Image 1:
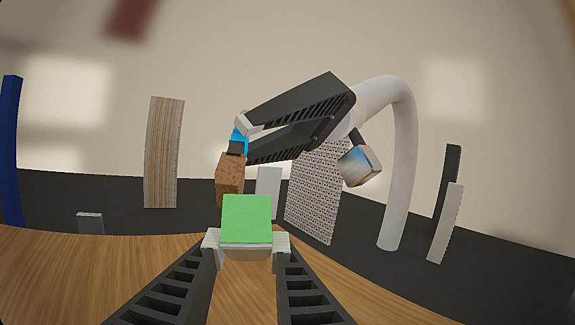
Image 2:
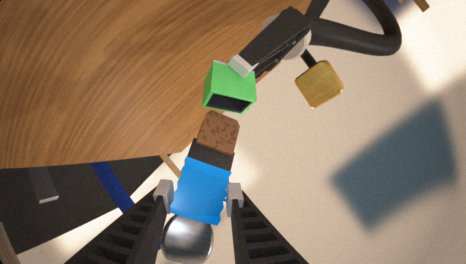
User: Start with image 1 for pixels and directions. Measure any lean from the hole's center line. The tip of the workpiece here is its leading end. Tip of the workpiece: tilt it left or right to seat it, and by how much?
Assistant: Right by 6°
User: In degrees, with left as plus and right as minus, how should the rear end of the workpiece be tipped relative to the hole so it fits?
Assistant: +6°
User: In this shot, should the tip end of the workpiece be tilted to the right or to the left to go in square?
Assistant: It should be tilted to the right.
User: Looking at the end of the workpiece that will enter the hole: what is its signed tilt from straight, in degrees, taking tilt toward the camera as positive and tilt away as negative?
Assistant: 15°
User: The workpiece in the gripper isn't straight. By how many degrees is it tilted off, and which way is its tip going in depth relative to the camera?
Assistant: 15°, tip toward the camera
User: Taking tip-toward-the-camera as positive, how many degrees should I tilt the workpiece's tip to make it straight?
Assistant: -15 degrees
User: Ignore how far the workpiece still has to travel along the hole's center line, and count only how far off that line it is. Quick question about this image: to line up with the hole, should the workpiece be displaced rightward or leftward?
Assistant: It should be displaced rightward.
